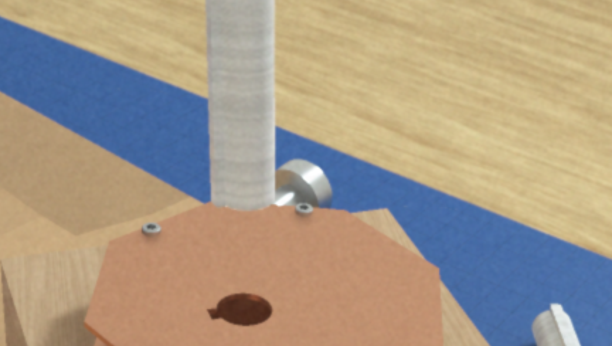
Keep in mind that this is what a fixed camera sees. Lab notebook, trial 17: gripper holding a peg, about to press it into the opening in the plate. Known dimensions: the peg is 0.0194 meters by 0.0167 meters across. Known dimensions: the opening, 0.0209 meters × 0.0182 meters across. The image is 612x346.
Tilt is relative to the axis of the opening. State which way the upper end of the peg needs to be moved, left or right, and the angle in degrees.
Right, 4 degrees
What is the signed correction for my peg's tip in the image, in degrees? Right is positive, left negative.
-4°
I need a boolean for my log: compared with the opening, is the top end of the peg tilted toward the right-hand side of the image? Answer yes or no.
no
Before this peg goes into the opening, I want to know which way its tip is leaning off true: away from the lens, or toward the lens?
Toward the lens
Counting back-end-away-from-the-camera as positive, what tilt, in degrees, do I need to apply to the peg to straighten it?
-9 degrees
